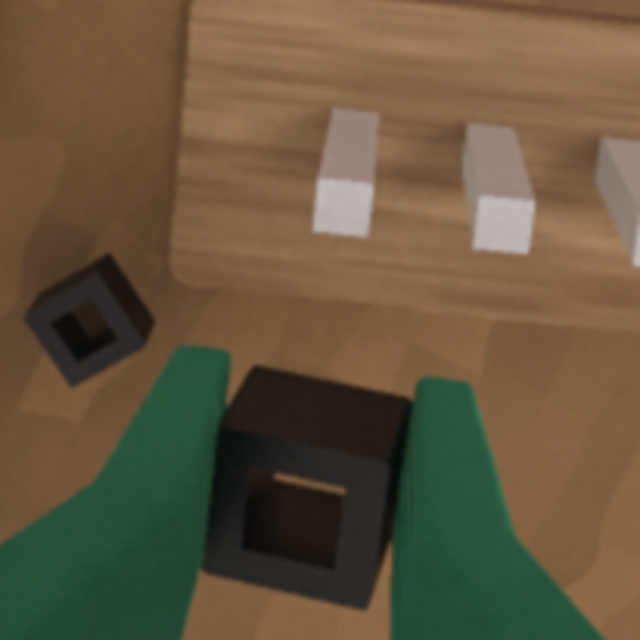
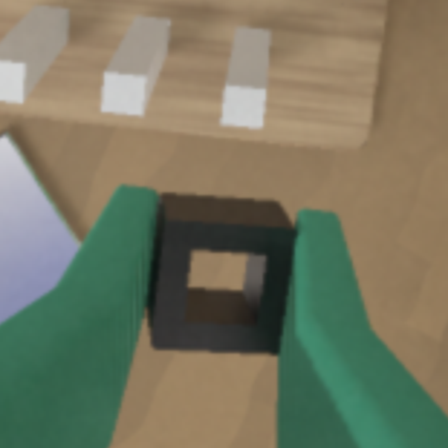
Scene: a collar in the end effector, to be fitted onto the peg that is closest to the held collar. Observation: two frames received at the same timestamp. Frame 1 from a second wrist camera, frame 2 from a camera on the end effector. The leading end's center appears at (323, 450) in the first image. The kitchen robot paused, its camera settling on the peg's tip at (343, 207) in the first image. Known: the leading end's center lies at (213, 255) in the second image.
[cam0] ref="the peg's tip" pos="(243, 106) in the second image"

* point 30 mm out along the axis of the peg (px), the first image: (330, 291)
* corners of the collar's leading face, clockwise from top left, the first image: (251, 361), (414, 396), (394, 537), (236, 501)
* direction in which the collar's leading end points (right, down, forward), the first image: [0.20, -0.32, 0.93]
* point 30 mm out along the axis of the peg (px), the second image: (234, 176)
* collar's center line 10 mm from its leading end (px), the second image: (225, 288)
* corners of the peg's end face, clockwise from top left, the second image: (225, 85), (266, 89), (262, 128), (221, 124)
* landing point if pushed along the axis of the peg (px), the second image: (238, 89)
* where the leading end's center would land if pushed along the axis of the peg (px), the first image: (350, 231)
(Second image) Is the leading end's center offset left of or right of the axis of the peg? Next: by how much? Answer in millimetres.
left, 1 mm
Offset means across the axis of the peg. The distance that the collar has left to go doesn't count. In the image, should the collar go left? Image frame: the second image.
No
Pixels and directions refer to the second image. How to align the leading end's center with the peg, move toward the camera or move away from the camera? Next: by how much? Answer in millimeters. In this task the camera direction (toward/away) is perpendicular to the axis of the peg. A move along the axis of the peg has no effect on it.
away, 3 mm
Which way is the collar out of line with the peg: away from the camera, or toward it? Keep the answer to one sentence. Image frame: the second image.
It is out of line toward the camera.
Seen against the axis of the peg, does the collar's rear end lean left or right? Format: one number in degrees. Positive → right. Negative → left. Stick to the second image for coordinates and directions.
10
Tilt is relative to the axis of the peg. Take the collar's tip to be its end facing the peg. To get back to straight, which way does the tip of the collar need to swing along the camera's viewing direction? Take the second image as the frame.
Toward the camera
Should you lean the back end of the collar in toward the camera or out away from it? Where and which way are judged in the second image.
away
